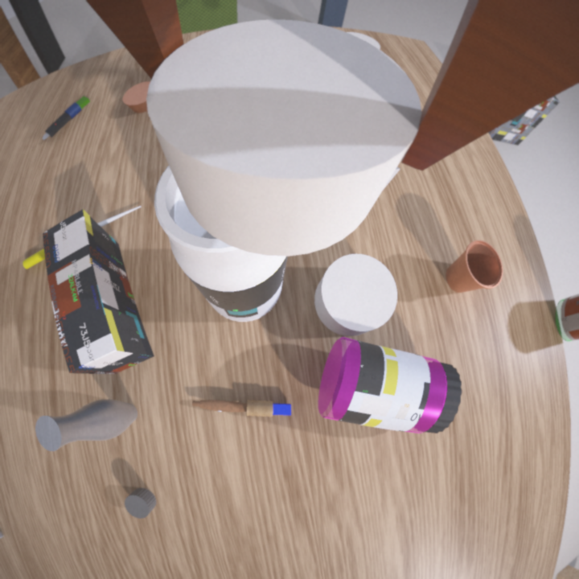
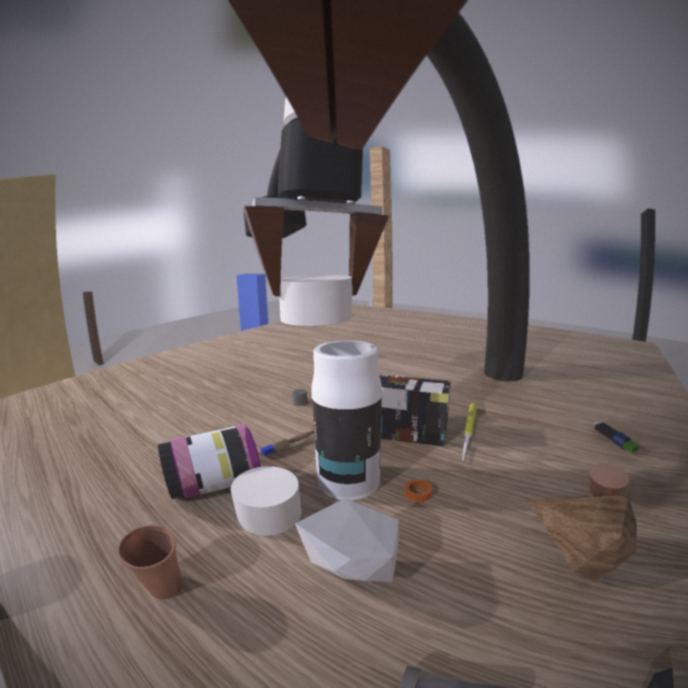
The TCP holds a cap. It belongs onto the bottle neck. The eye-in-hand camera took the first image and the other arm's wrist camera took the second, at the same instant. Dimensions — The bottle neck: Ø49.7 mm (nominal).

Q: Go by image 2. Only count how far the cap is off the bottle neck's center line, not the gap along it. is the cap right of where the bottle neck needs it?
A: no
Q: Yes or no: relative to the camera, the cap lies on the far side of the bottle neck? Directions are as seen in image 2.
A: No
